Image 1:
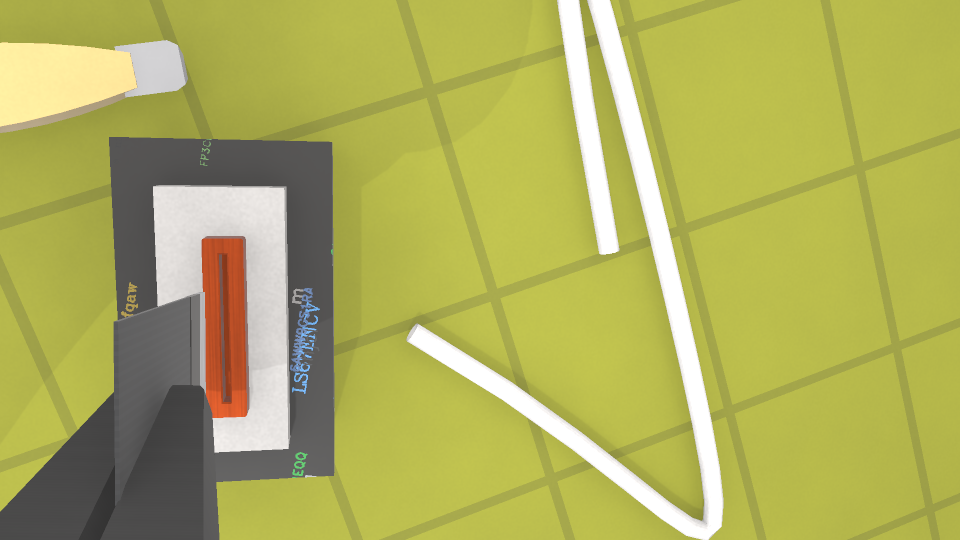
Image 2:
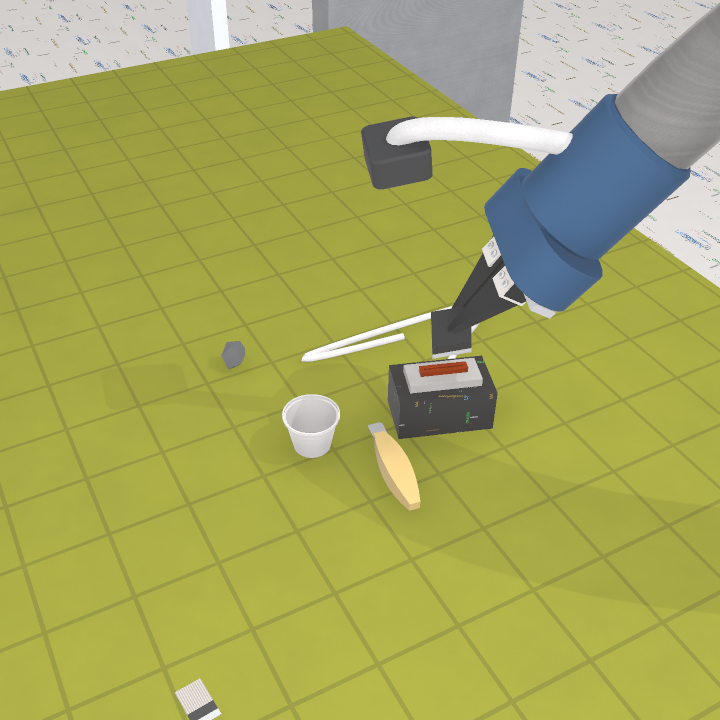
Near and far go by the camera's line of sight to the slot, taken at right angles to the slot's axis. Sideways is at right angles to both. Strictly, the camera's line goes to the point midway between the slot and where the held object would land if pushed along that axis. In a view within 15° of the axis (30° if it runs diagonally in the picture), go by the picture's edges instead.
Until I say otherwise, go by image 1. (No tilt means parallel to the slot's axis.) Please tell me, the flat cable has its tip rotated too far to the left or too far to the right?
Too far to the right.
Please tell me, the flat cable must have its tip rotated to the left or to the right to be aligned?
To the left.
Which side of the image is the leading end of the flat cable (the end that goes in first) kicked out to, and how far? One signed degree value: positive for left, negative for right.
-6°
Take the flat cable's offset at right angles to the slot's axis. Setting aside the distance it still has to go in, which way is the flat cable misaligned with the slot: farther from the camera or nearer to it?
Farther
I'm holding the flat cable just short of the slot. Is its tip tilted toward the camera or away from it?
Away from the camera.
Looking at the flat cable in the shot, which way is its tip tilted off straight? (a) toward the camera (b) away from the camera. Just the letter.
b
